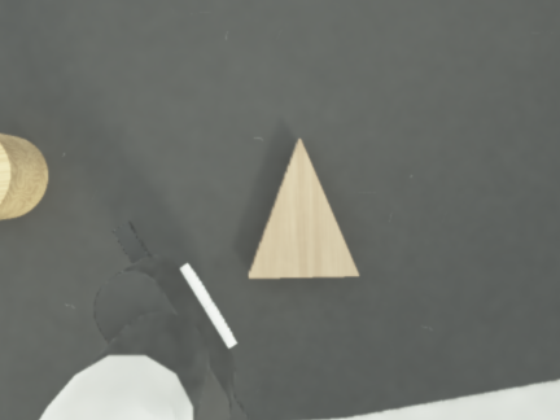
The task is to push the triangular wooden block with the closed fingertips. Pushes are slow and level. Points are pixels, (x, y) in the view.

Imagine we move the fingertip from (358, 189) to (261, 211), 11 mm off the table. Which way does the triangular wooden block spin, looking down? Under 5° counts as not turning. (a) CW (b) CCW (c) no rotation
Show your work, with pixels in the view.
In the view, it goes mostly left.
The center of mass is at (300, 228).
The push's line passes above the center of mass.
Pushing left, above the center of mass, turns it counterclockwise.
Answer: b
